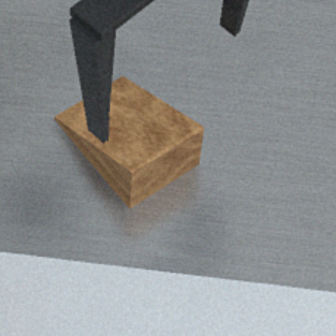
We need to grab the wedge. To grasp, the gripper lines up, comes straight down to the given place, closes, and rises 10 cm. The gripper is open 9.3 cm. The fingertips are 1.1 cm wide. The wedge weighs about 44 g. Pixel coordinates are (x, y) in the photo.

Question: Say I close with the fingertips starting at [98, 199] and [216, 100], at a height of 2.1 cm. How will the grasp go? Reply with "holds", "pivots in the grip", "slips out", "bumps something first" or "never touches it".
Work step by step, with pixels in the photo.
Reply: Way in: clear.
The fingers overlap it by 1.6 cm from their tips.
Width at the pads: 4.9 cm
Once gripped, the pads press on it about 5° from head-on.
Weight: about 44 g
Center of mass: [137, 142], 1.5 cm horizontally from the middle of where it's gripped
The pads can hold that.
Answer: holds
